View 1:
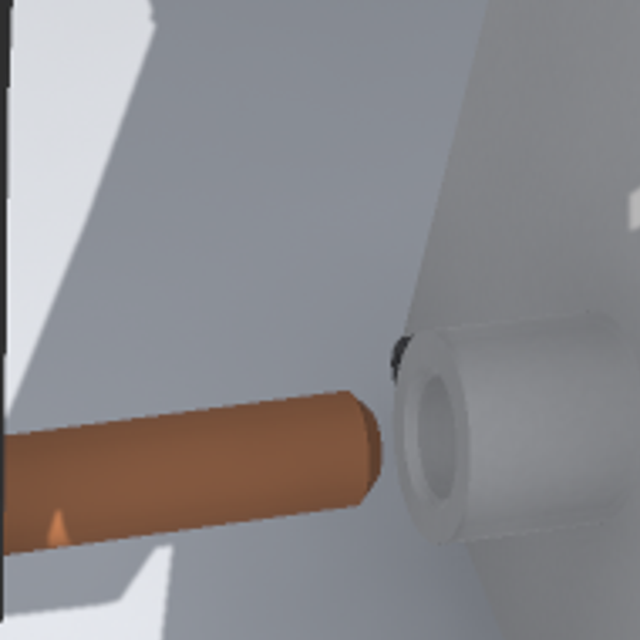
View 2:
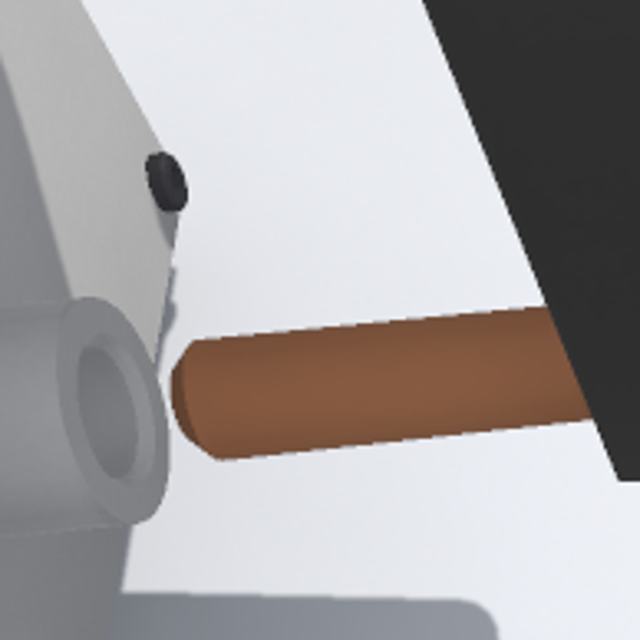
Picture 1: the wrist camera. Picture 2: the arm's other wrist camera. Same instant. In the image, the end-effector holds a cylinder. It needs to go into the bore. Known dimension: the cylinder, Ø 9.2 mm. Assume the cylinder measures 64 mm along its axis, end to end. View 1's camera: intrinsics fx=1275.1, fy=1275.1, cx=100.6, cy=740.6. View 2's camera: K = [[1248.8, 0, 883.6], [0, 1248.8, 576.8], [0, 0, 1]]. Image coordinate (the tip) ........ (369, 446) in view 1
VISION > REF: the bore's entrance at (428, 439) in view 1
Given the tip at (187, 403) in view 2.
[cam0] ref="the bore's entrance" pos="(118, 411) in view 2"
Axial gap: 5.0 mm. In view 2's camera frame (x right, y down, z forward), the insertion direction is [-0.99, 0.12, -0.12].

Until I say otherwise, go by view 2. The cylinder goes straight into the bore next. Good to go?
Yes. It's lined up and straight, so slide it straight in.
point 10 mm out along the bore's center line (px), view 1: (309, 454)
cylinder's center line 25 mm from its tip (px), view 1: (64, 487)
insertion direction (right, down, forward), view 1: [0.99, -0.14, 0.08]
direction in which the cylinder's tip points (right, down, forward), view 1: [0.98, -0.15, 0.09]
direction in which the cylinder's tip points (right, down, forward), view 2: [-0.98, 0.13, -0.13]
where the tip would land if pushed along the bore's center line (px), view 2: (117, 409)
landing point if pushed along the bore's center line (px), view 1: (429, 438)
